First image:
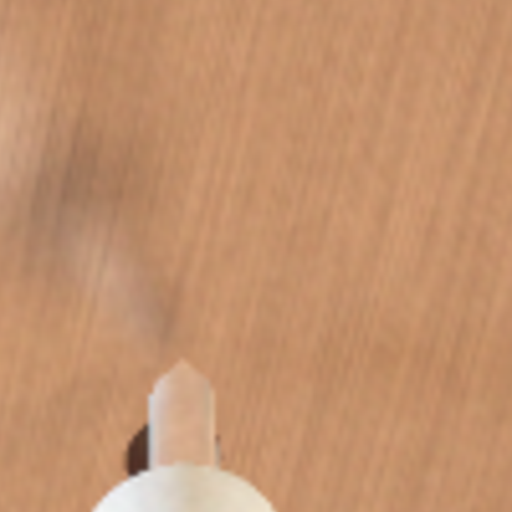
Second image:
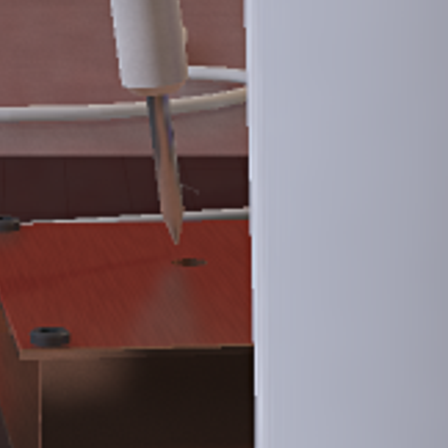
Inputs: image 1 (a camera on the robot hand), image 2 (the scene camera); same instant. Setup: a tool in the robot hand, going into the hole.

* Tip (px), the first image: [182, 364]
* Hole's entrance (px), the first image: [173, 459]
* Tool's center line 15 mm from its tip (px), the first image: [183, 448]
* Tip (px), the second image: [176, 244]
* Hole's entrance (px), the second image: [189, 262]
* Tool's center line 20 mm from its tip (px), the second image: [163, 144]
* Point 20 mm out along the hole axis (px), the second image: [189, 159]
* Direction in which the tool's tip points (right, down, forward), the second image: [0.07, 0.94, 0.32]
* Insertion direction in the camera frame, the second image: [-0.04, 0.97, 0.25]
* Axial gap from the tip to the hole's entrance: 2.0 mm
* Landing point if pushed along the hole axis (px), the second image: [176, 254]
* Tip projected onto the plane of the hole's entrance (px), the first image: [179, 354]
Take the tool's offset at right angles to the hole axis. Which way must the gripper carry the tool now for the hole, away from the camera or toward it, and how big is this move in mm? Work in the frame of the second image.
Toward the camera, 7.6 mm.
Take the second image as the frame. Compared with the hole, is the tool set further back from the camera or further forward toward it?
Further back
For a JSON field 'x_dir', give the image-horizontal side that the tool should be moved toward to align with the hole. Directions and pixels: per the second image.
right
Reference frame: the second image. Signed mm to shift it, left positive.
-2.4 mm
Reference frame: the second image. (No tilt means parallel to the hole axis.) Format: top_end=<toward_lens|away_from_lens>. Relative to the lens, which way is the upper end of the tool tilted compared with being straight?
top_end=toward_lens
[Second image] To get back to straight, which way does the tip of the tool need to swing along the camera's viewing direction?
Toward the camera
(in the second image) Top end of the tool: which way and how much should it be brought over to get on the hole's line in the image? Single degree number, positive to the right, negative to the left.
7°
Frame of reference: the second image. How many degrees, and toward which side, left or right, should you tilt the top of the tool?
7 degrees, right
